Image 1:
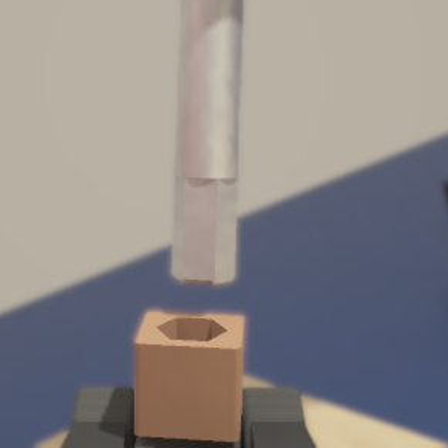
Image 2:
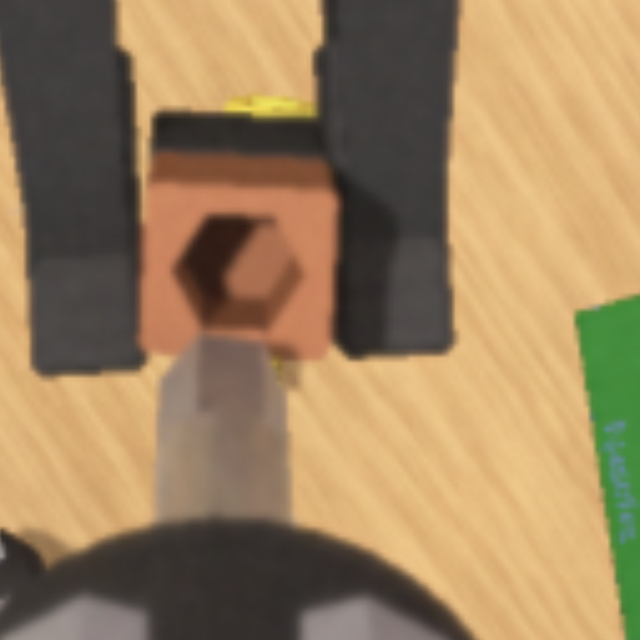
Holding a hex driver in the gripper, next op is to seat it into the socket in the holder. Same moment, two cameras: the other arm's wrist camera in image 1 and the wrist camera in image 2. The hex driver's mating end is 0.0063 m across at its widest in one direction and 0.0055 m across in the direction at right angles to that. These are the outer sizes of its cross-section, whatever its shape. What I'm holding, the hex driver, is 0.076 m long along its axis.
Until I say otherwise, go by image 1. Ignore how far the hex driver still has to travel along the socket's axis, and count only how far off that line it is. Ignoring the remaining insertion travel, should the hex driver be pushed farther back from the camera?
No.

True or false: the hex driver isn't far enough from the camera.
False

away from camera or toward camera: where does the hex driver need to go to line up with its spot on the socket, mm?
toward camera, 4.9 mm

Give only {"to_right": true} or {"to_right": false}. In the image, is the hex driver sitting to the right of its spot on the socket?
{"to_right": true}

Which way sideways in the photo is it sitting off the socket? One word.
right

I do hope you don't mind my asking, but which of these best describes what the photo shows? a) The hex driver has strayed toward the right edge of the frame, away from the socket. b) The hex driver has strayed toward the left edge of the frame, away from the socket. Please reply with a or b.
a

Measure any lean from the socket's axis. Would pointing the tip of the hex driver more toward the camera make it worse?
Yes

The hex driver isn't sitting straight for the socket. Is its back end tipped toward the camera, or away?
Away

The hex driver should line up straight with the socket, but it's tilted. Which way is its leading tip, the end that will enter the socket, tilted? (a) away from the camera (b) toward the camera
b
